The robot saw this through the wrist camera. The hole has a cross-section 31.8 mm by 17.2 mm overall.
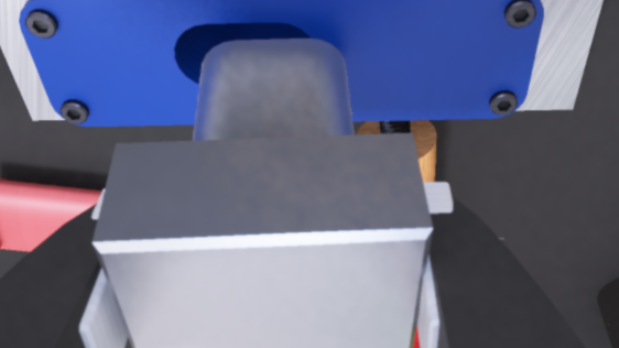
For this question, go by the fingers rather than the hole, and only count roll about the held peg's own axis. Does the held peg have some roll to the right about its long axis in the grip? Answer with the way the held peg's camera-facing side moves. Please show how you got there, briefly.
Across its tip, its midline runs from (208, 70) to (339, 66)
Square in the fingers, that would run from (208, 72) to (339, 64)
So it's rolled about 2° to the right
Answer: yes
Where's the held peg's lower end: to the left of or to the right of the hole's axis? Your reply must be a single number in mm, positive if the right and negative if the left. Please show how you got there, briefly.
Tip at (274, 68), hole at (245, 56)
Gap along the axis ≈ 4.6 mm
Pushed straight in, it lands at (275, 56)
Its miss has a component of 29.4 px to the right
Scale that way ≈ 4.54 px/mm
Offset = 29.4 / 4.54 = 6.5 mm
Answer: 6.5
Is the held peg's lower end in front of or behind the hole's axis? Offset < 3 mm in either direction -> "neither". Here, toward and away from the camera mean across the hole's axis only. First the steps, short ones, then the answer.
Tip at (274, 68), hole at (245, 56)
Gap along the axis ≈ 4.6 mm
Pushed straight in, it lands at (275, 56)
Its miss has a component of 4.9 px toward the viewer
Scale that way ≈ 3.71 px/mm
Offset = 4.9 / 3.71 = 1.3 mm
Answer: neither
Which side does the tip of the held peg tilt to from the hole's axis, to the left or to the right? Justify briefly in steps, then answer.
Tip at (274, 68)
50 mm back along its center line: (274, 247)
If it were straight, that would be at (256, 247)
The difference has a component of 18.0 px to the right
At about 6.02 px/mm, that's 18.0 / 6.02 = 3.0 mm
Its back end leans asin(3.0 / 50) = 3° that way, so its tip points to the left
Answer: left
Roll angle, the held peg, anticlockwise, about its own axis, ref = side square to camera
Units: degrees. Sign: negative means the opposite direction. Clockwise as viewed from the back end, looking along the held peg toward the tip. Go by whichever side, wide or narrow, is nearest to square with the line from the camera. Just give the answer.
3
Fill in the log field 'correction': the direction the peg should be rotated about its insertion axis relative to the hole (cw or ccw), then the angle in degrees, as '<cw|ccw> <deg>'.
ccw 2
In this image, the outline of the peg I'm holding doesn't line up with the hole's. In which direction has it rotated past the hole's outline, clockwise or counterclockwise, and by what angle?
Clockwise, 2°.
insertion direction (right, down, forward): [0.00, -0.71, 0.71]
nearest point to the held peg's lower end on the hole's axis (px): (244, 69)
